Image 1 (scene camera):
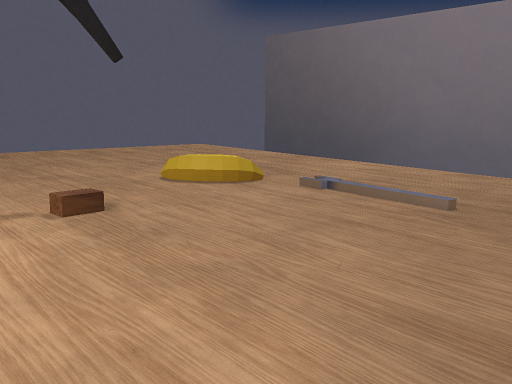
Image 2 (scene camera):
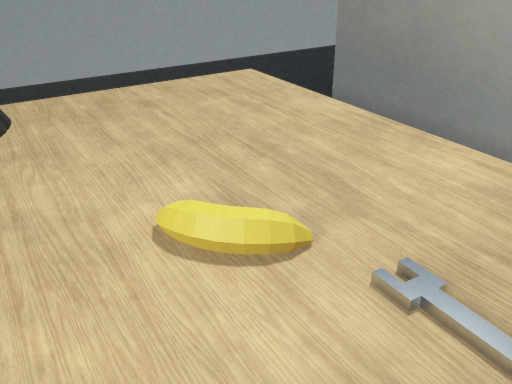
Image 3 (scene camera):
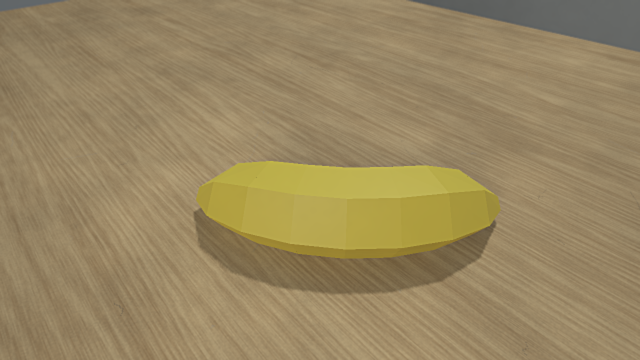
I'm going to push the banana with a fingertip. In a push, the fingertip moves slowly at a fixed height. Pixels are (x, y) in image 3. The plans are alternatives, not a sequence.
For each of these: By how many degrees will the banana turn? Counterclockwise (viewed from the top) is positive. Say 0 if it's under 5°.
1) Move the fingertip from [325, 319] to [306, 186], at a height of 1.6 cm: -33
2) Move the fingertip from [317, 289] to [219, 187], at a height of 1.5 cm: -11
